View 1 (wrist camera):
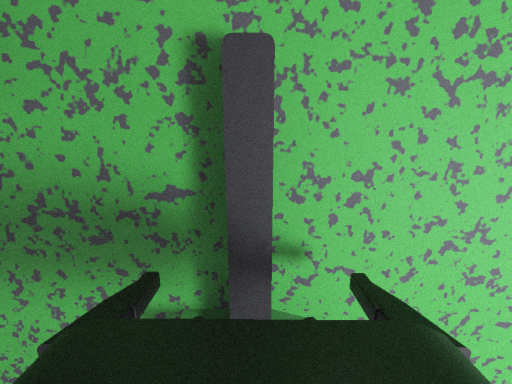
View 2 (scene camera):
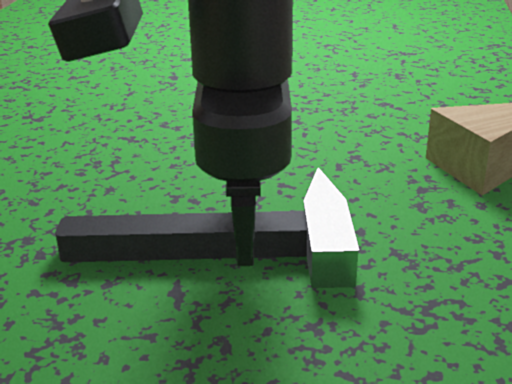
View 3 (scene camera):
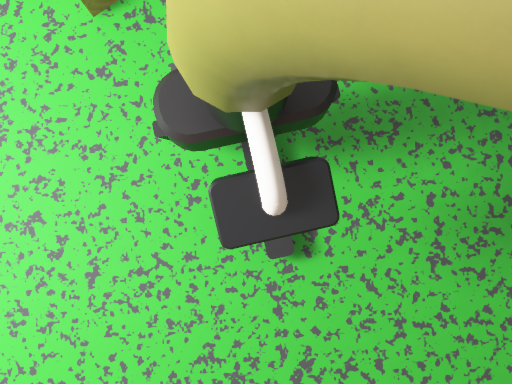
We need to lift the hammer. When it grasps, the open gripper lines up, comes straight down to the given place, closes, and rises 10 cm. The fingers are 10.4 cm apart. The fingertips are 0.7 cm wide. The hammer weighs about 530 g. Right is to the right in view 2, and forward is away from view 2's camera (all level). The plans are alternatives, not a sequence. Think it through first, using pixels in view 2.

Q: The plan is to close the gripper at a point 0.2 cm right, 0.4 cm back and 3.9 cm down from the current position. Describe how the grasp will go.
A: Open fingertips: (250, 225) and (250, 315)
Their height above the table: -1.5 cm
Way in: a finger hits the table at (243, 305).
Answer: A finger hits the table on the way in.

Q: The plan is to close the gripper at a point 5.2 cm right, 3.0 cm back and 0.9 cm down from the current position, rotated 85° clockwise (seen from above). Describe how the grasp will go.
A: Open fingertips: (246, 255) and (412, 244)
Their height above the table: 1.5 cm
Way in: clear.
The fingers overlap it by 1.2 cm from their tips.
Width at the pads: 2.7 cm
Once gripped, the pads press on it about 5° from head-on.
Weight: about 530 g
Center of mass: (313, 231), 2.6 cm horizontally from the middle of where it's gripped
The pads can hold that.
Answer: It's held firmly, and lifts cleanly.
